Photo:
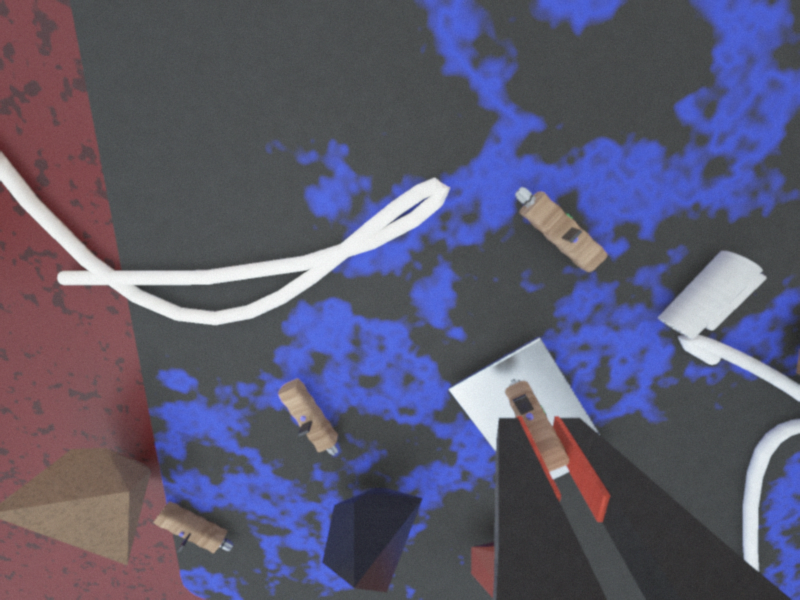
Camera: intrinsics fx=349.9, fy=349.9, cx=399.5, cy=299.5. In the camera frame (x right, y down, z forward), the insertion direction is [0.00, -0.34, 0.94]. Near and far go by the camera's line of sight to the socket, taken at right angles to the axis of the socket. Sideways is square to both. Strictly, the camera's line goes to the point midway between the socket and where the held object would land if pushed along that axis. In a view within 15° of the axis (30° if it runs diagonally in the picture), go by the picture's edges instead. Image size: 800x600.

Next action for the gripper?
Roll the held component 3.3° counterclockwise, as seen from its back end. Shift the held component 4.1 mm to the far side. Then slide it straight in.

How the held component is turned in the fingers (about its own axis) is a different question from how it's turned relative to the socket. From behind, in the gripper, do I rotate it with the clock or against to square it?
with

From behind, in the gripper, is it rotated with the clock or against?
against

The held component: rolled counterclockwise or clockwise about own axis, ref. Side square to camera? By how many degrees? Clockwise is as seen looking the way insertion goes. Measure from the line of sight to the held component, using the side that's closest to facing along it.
Can't tell exactly from this view: somewhere between 7.0° clockwise and 21.0° counterclockwise. A closer look or another angle would help.
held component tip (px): [514, 382]
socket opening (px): [515, 383]
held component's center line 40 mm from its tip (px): [549, 455]
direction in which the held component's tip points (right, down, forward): [0.03, -0.36, 0.93]
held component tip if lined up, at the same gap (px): [518, 389]
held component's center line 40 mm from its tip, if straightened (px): [552, 454]
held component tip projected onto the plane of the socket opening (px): [511, 376]
